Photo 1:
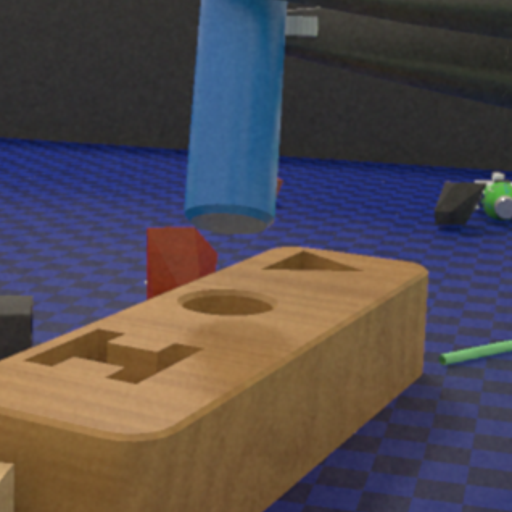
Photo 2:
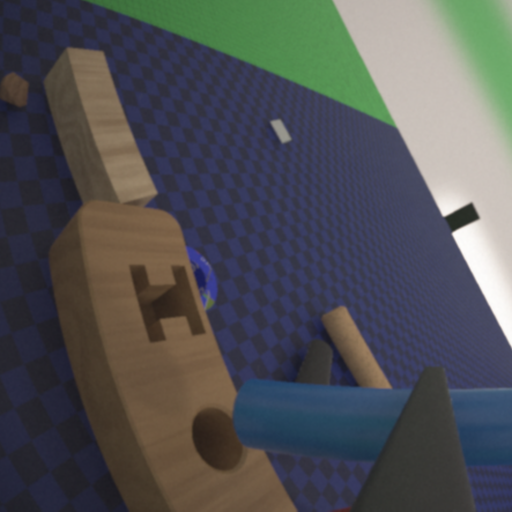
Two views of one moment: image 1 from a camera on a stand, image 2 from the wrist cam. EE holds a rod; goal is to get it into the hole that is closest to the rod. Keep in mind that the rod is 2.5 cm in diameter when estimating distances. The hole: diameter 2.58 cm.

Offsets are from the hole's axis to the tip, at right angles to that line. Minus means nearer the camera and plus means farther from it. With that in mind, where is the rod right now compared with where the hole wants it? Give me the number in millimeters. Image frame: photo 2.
-2.8 mm

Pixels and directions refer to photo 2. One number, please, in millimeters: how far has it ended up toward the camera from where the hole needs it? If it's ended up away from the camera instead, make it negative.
+2.8 mm
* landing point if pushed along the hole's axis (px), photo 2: [210, 426]

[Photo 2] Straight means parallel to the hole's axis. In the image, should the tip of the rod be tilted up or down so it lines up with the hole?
down

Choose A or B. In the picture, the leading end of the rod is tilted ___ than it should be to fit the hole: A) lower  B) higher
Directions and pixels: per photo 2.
B
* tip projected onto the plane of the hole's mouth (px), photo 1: [226, 307]
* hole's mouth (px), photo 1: [227, 301]
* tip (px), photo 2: [247, 413]
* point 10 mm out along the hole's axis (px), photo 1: [228, 267]
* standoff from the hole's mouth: 23.5 mm

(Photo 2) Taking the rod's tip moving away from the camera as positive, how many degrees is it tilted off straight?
-12.7°
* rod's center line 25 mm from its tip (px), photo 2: [312, 420]
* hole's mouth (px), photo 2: [220, 438]
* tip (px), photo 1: [228, 224]
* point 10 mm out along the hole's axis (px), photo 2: [235, 433]
